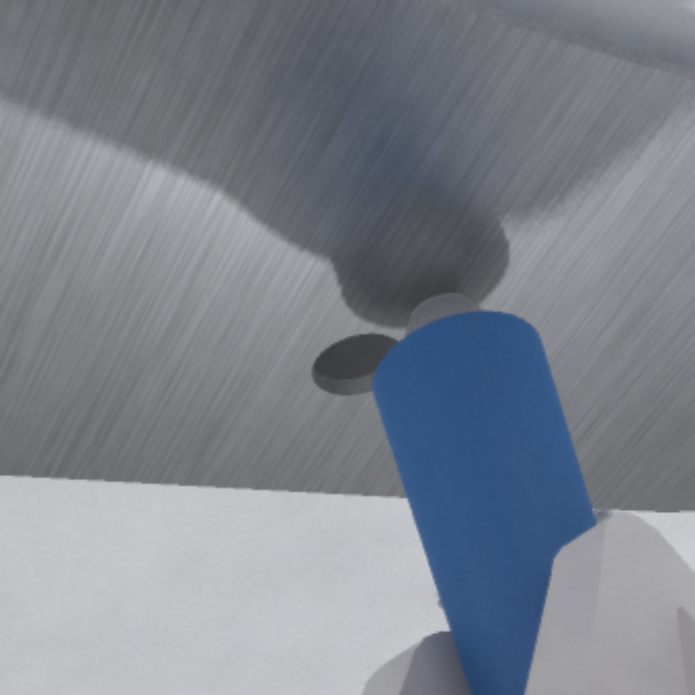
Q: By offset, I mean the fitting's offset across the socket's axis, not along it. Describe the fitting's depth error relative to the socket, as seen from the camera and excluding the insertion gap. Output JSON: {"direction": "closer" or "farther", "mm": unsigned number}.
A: {"direction": "closer", "mm": 6.0}

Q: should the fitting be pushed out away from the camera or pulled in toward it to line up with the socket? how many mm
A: pushed out away from the camera, 6.0 mm

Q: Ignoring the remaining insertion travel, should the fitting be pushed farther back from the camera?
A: Yes.

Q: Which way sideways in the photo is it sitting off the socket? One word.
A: right

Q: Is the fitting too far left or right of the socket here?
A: right

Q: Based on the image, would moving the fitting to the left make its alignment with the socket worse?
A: No
